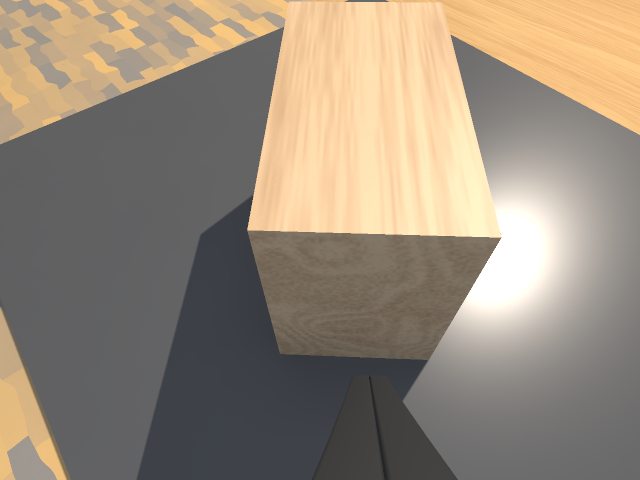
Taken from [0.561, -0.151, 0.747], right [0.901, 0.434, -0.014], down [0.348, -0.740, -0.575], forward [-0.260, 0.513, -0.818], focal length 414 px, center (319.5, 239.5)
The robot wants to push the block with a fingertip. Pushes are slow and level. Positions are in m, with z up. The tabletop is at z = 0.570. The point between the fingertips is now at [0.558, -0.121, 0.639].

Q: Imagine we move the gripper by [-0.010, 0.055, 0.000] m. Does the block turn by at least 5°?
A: Yes

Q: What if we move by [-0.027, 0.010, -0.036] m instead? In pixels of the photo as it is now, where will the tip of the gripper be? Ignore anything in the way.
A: [299, 358]

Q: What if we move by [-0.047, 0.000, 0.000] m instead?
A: [213, 317]

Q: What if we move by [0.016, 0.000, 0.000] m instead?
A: [431, 421]

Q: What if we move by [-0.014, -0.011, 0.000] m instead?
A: [297, 408]
